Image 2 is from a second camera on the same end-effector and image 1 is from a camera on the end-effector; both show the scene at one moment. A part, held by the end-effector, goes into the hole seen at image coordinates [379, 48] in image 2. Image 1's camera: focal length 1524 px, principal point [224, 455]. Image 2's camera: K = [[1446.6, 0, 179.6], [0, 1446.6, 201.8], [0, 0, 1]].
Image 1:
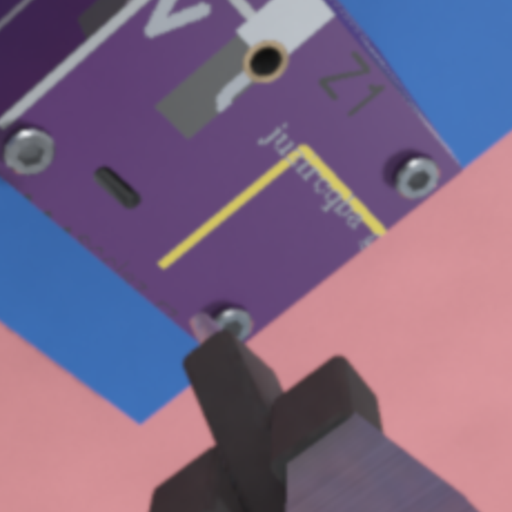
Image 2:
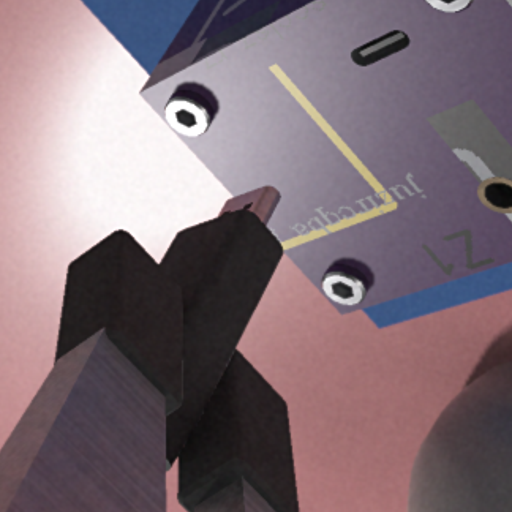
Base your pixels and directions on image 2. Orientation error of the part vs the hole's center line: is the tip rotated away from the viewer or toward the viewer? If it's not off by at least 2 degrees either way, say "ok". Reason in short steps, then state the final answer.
If it were straight, the part would be seen about 49° from end-on
It's seen about 50° from end-on
Its tail end leans 50 - 49 = 1° away from the viewer, so its tip points toward the viewer
Answer: ok

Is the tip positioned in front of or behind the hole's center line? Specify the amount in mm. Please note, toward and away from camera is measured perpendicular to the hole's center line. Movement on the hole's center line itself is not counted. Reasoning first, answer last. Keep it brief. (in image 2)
Image 2: tip at [253, 198], hole at [379, 48]
Image 1: tip at [212, 331], hole at [117, 187]
Let g be the gap along the axis, d the offset away from image 2's camera, and s the offset to the right in image 2
s ≈ -5.2 mm
In image 2 it looks 21.7 mm out along the axis: 0.66 g + 0.75 d + 0.02 s = 21.7
In image 1 it looks 4.2 mm across the axis (right is positive): 0.79 d + 0.62 s = 4.2
Solving: g = 22.4 mm, d = 9.4 mm
Answer: behind, 9.4 mm

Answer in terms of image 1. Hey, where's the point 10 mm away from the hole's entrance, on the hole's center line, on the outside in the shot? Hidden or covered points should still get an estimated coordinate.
[135, 231]

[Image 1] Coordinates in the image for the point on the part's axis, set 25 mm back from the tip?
[273, 466]

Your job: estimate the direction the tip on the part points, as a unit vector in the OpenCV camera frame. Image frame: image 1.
[-0.29, -0.68, 0.67]

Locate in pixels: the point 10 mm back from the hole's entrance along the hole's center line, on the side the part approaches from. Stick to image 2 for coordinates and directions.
[354, 100]

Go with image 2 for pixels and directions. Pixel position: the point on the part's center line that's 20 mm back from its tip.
[185, 324]

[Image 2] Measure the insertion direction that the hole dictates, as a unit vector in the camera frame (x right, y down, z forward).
[0.38, -0.67, 0.64]

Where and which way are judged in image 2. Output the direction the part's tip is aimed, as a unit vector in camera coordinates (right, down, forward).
[0.40, -0.67, 0.62]

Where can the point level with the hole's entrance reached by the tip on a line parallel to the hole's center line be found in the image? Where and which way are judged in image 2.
[315, 80]

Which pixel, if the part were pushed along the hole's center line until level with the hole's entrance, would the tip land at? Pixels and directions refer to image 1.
[168, 231]
